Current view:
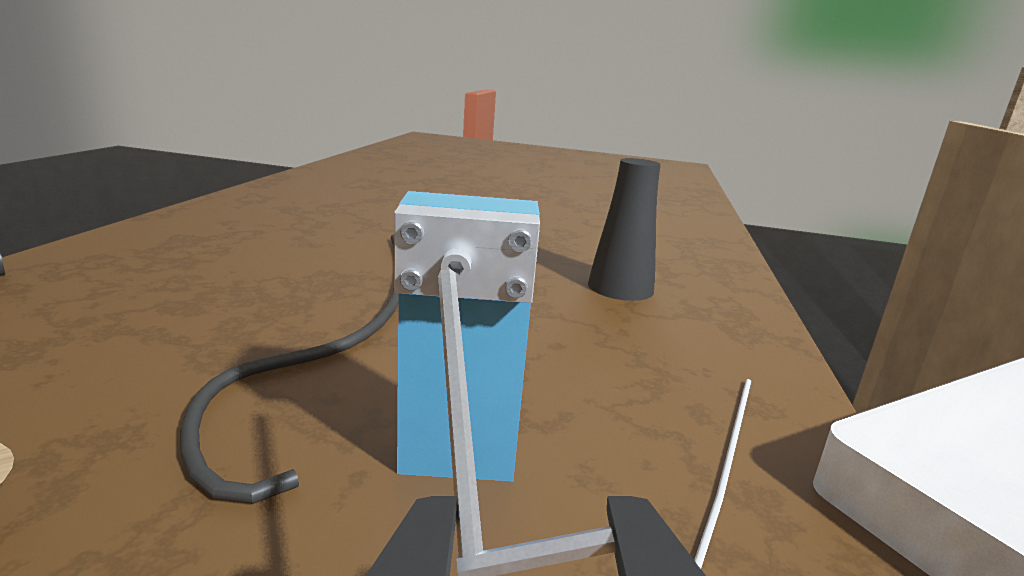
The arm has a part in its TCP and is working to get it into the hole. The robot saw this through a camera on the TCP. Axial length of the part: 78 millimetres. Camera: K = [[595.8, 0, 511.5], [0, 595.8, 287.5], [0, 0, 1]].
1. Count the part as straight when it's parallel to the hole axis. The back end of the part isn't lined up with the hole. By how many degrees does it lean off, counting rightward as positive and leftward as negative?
+15°
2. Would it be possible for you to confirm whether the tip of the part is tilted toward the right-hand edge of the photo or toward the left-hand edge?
It is tilted toward the left-hand edge.
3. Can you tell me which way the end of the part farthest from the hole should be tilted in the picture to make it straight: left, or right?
Left
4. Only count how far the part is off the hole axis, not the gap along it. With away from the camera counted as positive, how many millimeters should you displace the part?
3.7 mm
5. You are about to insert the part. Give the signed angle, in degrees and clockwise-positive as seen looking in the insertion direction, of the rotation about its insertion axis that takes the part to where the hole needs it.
+15°
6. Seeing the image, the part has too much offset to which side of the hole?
The left
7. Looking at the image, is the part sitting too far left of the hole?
Yes
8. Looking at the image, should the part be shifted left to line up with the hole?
No
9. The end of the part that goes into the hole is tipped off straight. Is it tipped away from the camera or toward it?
toward
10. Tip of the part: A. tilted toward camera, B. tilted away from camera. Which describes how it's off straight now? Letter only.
A
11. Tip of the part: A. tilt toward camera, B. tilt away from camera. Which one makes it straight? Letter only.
B
